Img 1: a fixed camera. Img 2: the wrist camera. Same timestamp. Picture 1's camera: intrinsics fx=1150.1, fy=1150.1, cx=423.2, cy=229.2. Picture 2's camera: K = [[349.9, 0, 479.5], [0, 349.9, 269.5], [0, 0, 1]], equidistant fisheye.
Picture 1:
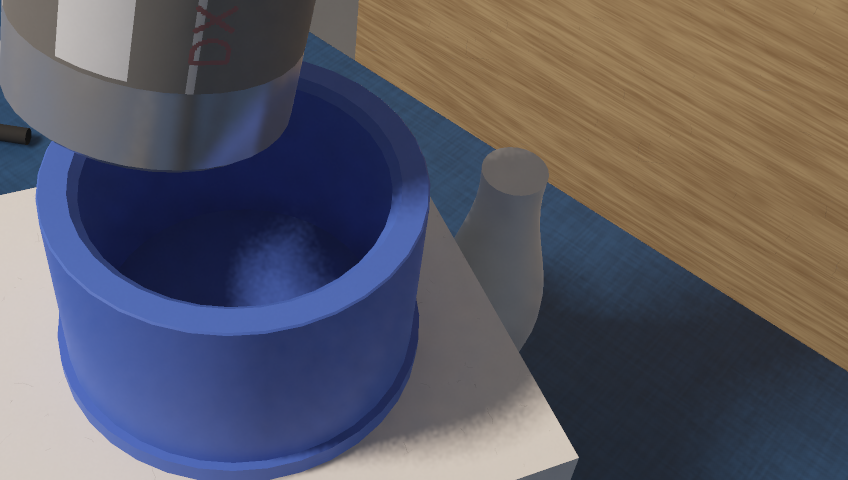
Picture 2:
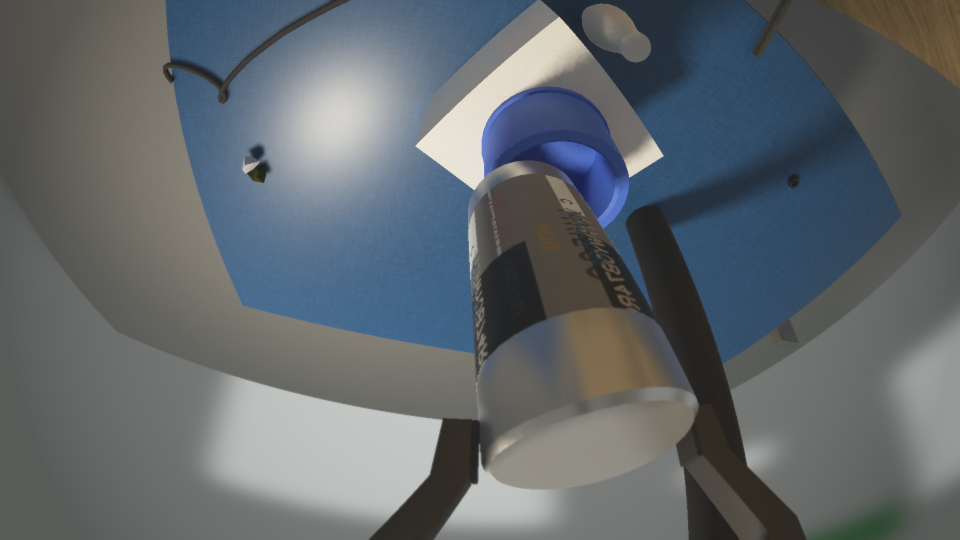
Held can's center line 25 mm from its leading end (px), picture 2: (532, 238)
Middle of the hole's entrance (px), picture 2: (558, 195)
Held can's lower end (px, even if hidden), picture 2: (524, 212)
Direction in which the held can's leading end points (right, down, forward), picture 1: [-0.25, 0.77, 0.59]
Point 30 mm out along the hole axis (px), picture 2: (566, 233)

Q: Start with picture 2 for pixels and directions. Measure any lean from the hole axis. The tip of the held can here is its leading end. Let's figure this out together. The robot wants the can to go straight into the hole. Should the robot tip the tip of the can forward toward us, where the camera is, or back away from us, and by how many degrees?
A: Forward toward us, 12 degrees.

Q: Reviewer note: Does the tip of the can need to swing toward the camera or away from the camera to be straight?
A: The tip needs to swing 12° toward the camera.
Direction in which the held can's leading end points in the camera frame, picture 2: [-0.05, -0.61, 0.79]
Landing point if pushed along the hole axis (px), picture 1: (155, 146)
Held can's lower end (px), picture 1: (149, 93)
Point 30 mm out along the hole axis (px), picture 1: (234, 70)
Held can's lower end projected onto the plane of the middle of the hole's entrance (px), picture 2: (522, 193)

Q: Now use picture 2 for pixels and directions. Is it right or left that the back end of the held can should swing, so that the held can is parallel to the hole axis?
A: Left
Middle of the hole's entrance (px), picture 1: (237, 177)
